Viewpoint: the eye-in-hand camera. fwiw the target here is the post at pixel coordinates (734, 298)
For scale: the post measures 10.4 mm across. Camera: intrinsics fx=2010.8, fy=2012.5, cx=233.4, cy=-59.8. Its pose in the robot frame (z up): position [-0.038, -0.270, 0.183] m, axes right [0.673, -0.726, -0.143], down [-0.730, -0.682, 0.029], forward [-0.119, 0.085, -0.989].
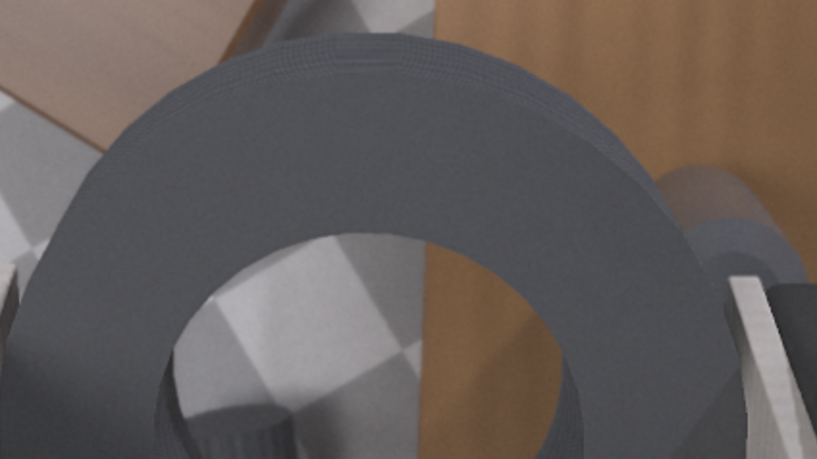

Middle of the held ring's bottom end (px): (367, 362)
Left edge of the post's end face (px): (686, 297)
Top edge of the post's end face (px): (734, 251)
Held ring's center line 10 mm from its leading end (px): (367, 441)
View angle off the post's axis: 13 degrees
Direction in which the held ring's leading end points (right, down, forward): [0.06, -0.15, 0.99]
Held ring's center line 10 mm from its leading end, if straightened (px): (349, 415)
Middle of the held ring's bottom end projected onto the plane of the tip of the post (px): (410, 228)
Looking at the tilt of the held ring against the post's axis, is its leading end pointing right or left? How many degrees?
Left, 5 degrees
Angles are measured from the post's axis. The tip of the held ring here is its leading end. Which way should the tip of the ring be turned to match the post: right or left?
Right
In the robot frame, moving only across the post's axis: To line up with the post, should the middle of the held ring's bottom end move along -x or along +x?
+x
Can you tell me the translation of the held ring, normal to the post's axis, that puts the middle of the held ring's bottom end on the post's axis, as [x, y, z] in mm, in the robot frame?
[11.7, -18.8, 0.0]
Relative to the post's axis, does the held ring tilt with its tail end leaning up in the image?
No
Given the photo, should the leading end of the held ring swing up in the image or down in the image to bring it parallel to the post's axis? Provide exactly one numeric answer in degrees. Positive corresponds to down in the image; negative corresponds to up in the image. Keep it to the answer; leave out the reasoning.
7
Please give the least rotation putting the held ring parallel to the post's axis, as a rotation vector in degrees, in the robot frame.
[-8, 2, 0]
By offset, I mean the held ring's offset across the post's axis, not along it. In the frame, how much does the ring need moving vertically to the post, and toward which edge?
4.2 mm, toward the bottom edge
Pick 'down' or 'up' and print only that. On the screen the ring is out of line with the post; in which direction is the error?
up
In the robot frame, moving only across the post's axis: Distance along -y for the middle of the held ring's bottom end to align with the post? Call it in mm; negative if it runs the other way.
18.8
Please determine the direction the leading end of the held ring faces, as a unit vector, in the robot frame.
[0.03, 0.14, -0.99]
